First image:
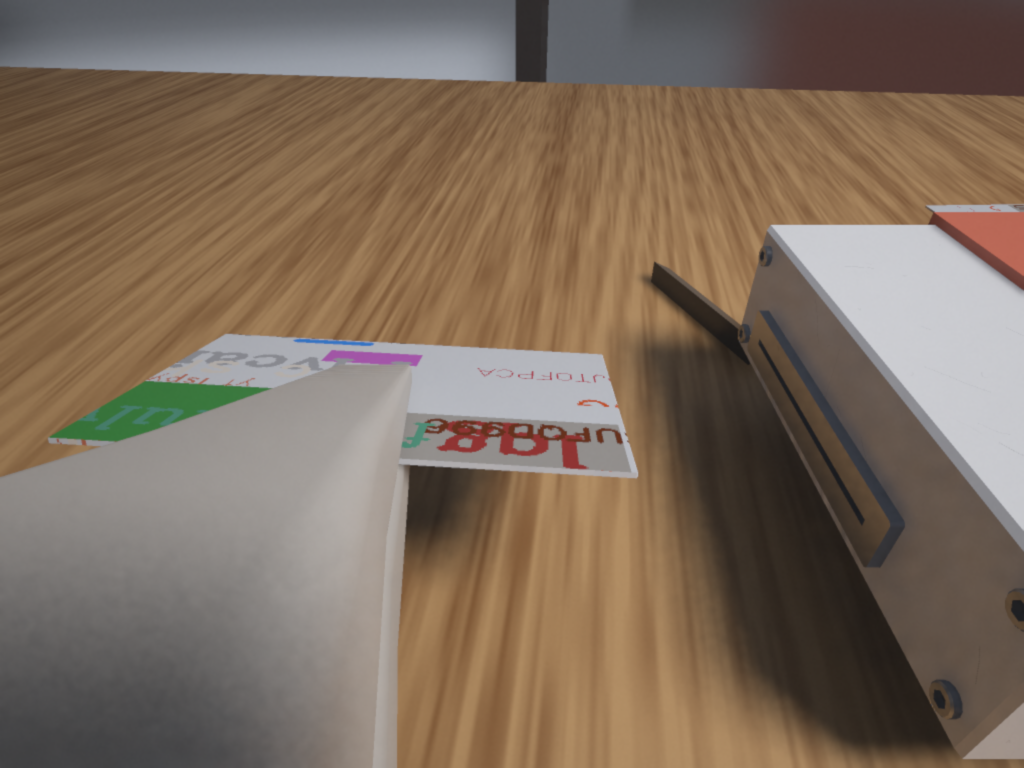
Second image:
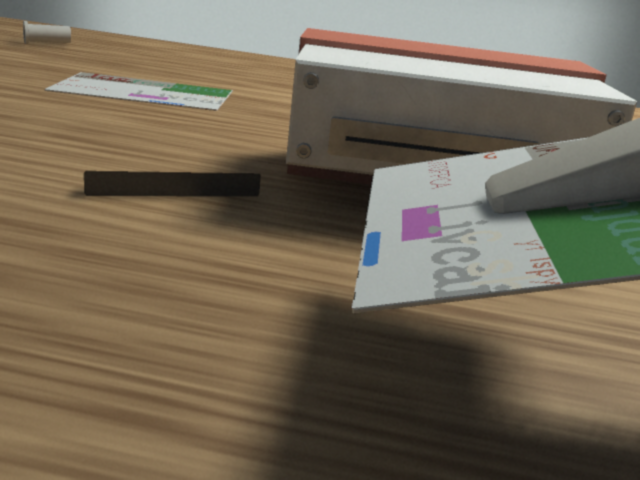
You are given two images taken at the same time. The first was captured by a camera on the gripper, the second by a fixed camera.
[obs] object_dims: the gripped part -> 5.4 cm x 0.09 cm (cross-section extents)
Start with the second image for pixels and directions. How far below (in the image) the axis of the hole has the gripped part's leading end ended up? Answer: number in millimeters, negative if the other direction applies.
-8.6
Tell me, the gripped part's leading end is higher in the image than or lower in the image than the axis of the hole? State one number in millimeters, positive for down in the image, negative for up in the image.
-8.6
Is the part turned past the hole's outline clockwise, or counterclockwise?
counterclockwise
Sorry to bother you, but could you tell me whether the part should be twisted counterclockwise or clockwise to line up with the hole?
Clockwise
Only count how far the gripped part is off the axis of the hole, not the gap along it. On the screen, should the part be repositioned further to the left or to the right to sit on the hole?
It should be repositioned further to the left.
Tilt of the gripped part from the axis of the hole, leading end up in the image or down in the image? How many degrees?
Down, 2°
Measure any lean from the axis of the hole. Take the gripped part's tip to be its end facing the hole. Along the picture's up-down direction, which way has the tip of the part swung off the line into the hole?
Downward
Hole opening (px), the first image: [802, 416]
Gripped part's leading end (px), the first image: [616, 402]
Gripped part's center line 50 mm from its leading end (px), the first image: [346, 387]
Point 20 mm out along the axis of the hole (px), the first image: [703, 416]
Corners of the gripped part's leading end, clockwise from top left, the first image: [603, 356], [637, 468], [636, 473], [602, 360]
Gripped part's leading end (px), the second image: [480, 155]
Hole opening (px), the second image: [432, 149]
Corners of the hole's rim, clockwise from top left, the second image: [348, 136], [518, 157], [517, 161], [347, 140]
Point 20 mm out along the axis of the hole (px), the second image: [438, 166]
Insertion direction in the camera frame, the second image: [0.06, -0.38, 0.92]
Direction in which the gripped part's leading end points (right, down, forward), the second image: [0.11, -0.35, 0.93]
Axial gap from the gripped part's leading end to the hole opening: 39.6 mm
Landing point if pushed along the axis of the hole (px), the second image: [461, 121]
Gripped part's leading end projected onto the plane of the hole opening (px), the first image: [831, 402]
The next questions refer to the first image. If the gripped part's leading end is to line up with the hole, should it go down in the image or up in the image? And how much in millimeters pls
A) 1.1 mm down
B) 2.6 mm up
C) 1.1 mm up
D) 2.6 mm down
D
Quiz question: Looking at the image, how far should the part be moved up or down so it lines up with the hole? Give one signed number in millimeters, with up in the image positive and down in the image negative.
-2.6 mm
